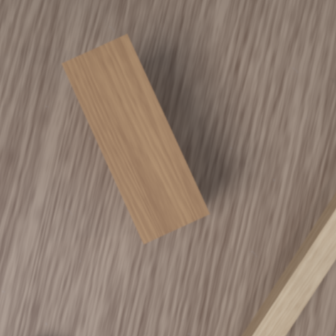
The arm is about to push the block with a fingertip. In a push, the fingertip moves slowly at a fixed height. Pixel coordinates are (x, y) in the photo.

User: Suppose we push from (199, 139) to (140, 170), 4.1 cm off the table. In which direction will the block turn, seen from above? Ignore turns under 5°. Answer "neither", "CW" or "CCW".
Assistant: CW

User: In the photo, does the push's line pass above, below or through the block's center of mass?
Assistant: Below it

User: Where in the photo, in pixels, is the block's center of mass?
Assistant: (139, 144)

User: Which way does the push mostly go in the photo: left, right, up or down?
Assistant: left
